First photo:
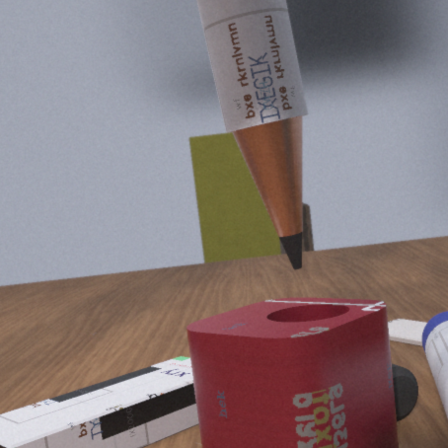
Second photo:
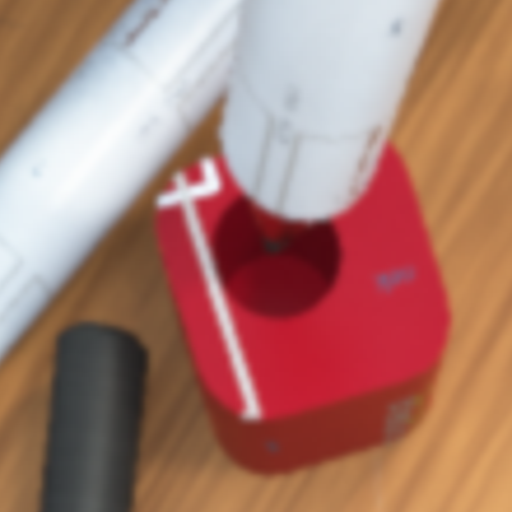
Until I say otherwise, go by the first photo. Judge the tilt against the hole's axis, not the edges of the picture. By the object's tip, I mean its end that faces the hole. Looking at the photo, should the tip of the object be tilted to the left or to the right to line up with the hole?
To the left.
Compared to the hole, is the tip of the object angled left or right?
Right.
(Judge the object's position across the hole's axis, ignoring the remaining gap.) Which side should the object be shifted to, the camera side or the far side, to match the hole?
The camera side, 2.5 mm.
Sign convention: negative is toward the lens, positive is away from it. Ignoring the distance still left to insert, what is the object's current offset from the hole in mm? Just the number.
2.5
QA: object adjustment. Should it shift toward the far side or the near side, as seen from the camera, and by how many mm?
Near side, 2.5 mm
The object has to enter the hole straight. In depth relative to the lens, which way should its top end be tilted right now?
Away from the lens
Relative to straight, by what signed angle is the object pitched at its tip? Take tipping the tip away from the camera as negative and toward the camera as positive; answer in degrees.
-4°
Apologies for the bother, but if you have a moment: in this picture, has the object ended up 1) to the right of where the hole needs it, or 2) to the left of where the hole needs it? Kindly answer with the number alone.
2
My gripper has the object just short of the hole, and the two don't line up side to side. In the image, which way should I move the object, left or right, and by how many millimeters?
Right, 1.3 mm
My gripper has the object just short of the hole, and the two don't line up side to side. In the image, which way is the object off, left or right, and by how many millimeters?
Left, 1.3 mm
